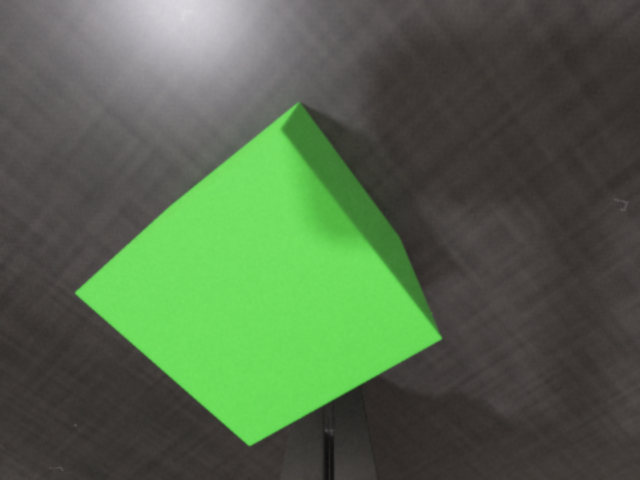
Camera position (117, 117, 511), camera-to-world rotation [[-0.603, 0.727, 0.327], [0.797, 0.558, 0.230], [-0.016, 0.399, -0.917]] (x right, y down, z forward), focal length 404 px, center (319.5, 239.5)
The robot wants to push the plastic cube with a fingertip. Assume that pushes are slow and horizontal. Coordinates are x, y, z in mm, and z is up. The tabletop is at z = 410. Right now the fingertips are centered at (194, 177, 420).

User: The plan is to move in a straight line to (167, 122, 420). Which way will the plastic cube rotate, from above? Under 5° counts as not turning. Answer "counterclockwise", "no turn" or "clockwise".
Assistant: clockwise

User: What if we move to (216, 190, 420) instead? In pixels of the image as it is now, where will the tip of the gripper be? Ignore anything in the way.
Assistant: (319, 472)

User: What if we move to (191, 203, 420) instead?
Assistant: (400, 447)

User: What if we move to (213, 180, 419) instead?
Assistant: (299, 451)
